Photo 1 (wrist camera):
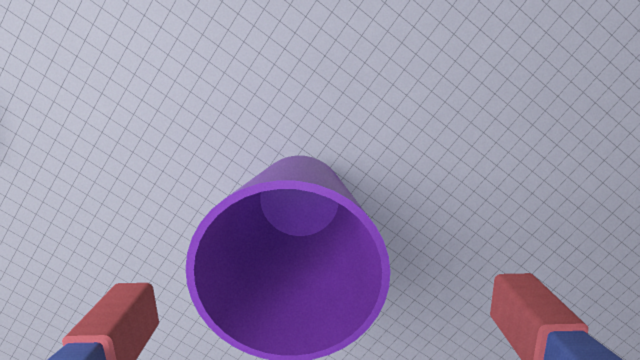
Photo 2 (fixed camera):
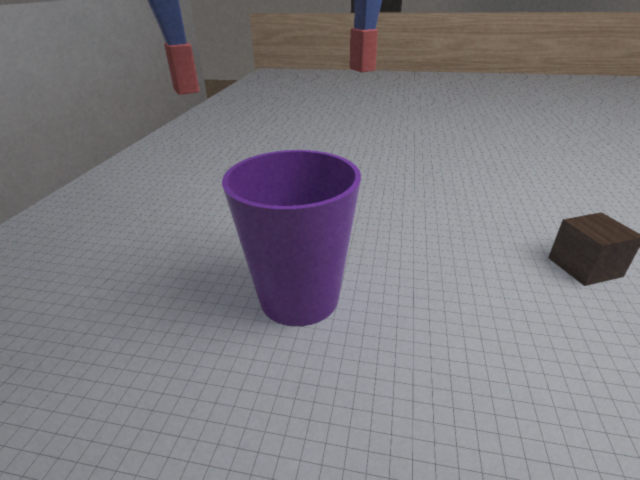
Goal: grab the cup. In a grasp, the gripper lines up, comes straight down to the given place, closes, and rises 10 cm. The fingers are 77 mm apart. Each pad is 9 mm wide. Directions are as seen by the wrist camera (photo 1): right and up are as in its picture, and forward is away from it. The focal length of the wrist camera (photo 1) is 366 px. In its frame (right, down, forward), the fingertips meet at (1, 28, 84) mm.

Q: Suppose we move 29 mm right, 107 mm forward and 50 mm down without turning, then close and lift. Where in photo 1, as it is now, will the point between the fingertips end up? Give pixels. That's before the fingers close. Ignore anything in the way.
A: (376, 327)

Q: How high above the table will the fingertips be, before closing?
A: 79 mm

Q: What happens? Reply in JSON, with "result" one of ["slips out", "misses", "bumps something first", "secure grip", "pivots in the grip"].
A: {"result": "bumps something first"}
